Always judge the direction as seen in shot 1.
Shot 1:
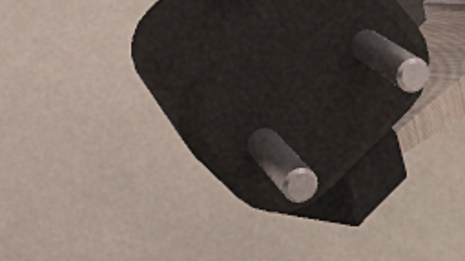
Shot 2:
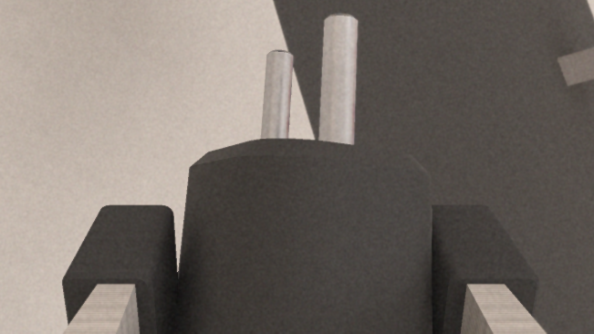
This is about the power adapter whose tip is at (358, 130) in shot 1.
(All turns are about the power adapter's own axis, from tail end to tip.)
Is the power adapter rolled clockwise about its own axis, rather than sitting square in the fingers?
no
